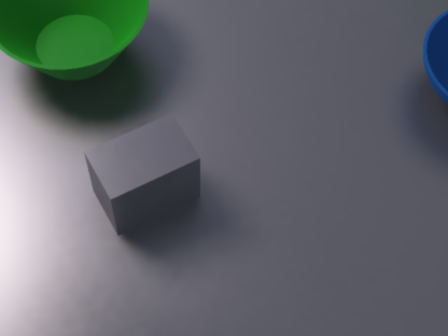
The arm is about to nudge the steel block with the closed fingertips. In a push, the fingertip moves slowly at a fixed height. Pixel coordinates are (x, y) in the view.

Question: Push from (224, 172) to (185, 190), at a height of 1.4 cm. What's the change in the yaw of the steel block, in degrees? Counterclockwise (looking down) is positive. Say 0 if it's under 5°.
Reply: -17
